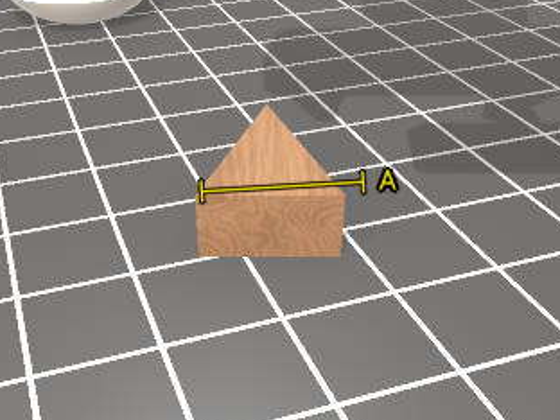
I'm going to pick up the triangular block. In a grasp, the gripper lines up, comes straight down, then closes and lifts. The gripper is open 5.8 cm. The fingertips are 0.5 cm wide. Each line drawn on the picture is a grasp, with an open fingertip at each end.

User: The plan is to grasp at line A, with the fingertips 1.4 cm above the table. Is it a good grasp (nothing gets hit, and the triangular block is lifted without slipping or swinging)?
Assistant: Yes
